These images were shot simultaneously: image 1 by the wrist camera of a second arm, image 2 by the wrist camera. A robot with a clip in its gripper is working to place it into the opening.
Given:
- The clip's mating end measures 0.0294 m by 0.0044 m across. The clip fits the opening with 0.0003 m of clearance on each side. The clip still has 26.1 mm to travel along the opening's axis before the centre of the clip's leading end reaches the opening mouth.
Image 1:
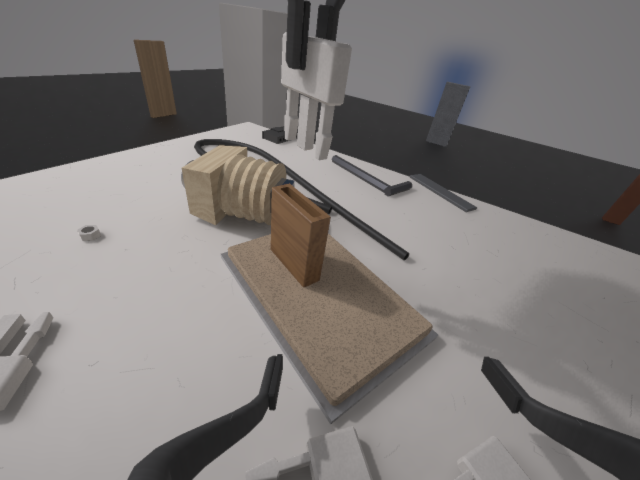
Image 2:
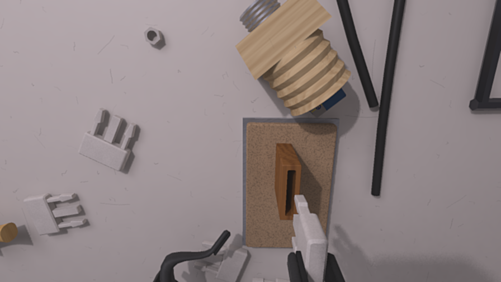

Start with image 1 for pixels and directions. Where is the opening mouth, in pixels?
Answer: (299, 201)
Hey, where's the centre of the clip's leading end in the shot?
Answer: (304, 148)
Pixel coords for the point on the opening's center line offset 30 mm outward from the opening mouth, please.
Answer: (305, 138)
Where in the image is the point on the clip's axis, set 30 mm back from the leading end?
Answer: (312, 66)
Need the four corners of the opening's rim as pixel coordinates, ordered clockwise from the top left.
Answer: (279, 188), (288, 186), (322, 215), (313, 217)
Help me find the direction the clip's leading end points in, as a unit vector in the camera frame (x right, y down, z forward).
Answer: [-0.12, 0.79, 0.60]
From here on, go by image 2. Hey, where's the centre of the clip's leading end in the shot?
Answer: (297, 218)
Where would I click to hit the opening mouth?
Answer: (290, 193)
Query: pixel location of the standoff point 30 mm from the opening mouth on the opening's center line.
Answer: (298, 223)
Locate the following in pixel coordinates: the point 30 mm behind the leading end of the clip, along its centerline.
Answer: (309, 262)
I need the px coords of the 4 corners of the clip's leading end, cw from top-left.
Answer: (294, 194), (303, 195), (300, 241), (291, 241)
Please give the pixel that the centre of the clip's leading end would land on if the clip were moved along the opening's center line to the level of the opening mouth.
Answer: (290, 193)
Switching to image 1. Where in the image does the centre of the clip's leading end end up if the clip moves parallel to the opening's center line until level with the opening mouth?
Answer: (299, 201)
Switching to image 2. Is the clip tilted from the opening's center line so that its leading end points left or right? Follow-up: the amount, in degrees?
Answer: 0.0 degrees
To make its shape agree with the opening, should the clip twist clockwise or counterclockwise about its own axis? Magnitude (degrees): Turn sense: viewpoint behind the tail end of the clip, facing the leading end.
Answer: 0.0 degrees
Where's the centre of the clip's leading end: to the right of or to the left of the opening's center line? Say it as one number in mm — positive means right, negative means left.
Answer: 0
